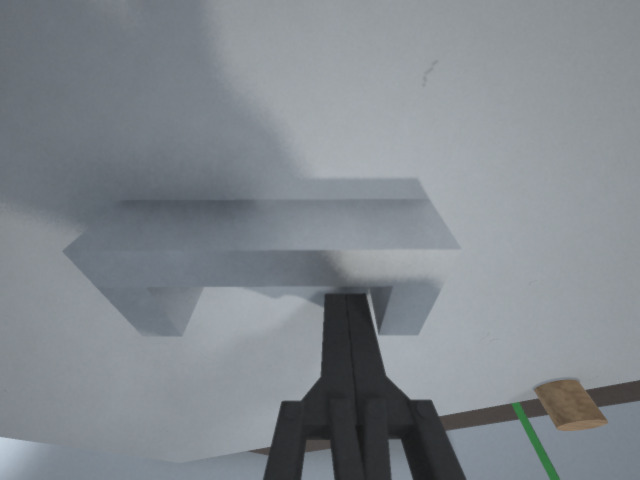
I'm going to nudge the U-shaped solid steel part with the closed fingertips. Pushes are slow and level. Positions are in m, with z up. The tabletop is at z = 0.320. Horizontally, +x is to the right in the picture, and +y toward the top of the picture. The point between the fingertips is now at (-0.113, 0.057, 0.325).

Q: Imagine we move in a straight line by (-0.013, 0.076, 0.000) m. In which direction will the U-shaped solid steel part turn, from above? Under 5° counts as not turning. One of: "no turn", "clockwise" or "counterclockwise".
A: counterclockwise

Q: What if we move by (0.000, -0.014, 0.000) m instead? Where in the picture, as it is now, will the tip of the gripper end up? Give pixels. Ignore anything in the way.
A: (342, 321)
